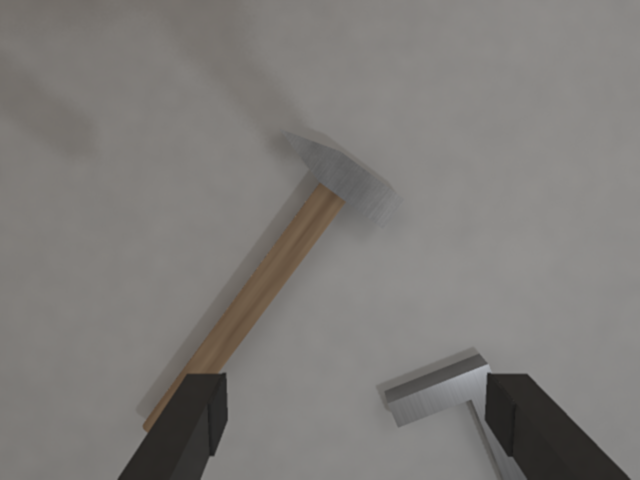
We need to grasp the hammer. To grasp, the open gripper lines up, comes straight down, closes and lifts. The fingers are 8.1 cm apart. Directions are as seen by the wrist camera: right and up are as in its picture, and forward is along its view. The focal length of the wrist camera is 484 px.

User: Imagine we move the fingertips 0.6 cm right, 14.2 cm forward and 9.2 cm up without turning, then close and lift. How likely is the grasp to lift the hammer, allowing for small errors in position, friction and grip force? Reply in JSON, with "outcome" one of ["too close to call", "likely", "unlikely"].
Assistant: {"outcome": "likely"}

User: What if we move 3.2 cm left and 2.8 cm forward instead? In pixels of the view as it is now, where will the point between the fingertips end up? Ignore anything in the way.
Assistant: [263, 372]

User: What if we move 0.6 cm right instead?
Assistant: [375, 396]

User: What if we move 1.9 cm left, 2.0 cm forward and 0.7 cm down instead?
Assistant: [299, 397]

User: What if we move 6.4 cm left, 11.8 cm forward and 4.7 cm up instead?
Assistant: [225, 244]

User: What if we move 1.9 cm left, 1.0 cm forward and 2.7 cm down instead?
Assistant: [296, 467]

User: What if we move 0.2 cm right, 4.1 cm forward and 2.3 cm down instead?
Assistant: [353, 421]

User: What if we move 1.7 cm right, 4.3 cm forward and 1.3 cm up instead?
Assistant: [390, 329]

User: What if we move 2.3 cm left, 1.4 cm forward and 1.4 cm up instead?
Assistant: [285, 342]
